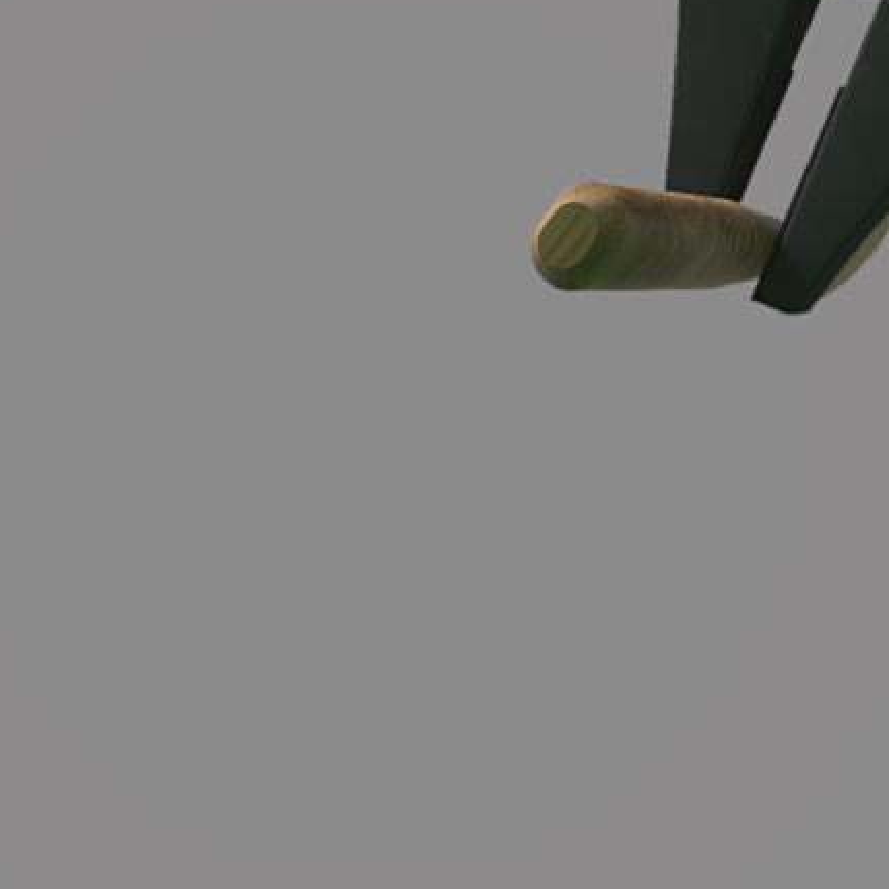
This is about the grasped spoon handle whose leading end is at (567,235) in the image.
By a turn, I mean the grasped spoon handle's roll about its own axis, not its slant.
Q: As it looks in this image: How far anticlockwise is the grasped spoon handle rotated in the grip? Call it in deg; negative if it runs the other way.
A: -18
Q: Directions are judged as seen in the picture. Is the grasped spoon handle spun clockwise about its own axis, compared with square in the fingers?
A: yes
